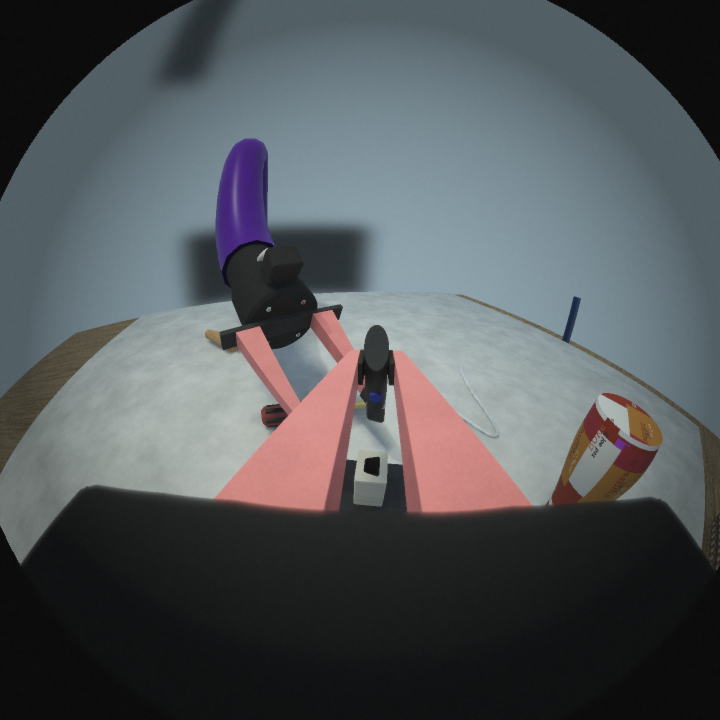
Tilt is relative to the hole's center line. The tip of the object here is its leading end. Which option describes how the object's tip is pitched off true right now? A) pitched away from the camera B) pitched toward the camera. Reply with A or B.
A

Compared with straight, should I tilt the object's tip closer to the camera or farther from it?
Closer to the camera.

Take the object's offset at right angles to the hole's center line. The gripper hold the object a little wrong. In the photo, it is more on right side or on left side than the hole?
Left side

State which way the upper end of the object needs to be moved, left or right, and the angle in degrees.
Right, 3 degrees

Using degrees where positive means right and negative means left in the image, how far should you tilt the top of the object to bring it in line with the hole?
3°

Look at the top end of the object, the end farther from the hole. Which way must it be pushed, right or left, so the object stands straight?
Right

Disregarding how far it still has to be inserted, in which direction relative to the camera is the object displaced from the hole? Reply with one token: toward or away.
toward

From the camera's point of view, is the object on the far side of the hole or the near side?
The near side
